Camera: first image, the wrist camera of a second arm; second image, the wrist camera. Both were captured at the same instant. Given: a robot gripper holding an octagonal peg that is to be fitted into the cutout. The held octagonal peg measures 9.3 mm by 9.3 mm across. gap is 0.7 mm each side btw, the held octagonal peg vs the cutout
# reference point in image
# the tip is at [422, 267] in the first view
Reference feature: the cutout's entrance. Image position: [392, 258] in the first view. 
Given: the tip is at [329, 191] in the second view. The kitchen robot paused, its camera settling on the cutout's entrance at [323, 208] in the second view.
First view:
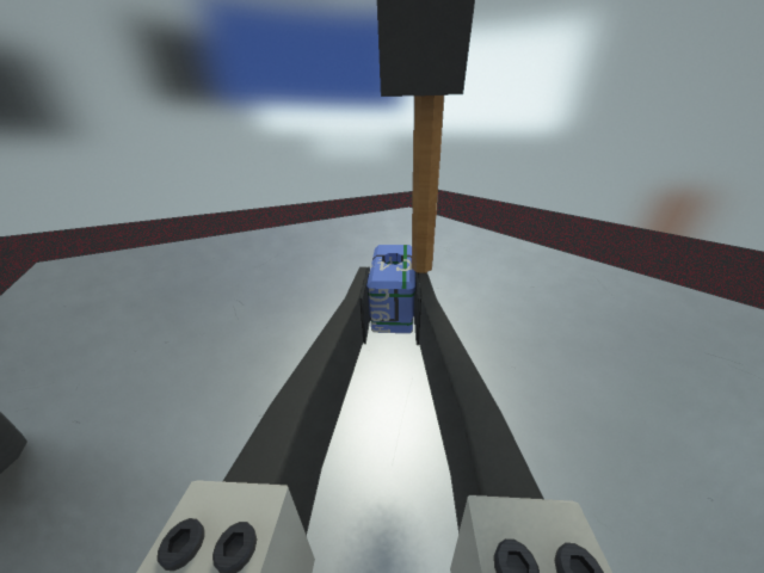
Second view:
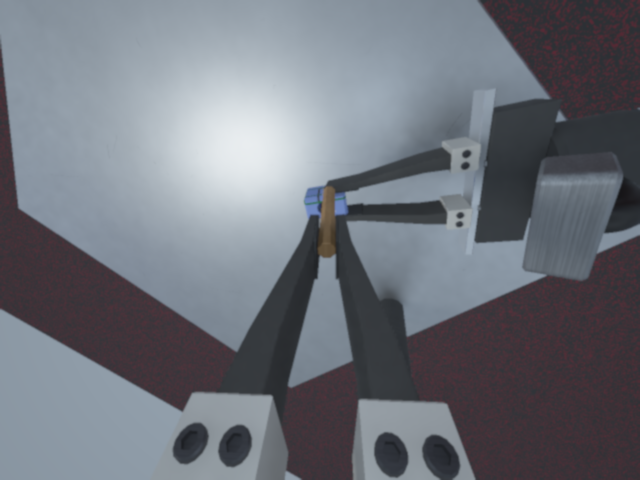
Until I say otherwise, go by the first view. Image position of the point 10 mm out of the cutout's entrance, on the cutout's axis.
[392, 240]
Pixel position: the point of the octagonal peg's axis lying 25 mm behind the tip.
[424, 215]
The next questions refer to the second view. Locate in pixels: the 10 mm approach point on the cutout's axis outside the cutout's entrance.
[322, 212]
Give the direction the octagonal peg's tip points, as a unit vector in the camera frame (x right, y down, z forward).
[0.05, -0.53, 0.84]
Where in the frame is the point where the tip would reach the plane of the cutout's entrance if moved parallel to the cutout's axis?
[329, 191]
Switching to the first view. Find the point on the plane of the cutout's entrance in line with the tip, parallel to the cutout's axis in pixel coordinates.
[422, 267]
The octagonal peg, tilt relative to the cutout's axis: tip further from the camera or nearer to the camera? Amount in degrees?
0.0°
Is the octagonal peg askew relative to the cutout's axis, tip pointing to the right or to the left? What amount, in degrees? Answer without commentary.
0.7° right
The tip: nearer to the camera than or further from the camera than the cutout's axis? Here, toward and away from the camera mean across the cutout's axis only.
Nearer
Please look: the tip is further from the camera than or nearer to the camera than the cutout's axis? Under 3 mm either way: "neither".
Nearer
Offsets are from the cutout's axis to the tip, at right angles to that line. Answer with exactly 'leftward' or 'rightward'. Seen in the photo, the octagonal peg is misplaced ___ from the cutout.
rightward
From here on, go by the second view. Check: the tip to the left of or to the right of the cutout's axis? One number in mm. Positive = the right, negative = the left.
4
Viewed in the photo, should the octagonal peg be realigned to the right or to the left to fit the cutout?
Left
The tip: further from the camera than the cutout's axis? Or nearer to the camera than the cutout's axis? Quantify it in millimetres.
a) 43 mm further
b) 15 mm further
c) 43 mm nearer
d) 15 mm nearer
d
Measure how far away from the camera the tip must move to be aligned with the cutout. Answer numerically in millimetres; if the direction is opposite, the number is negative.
15
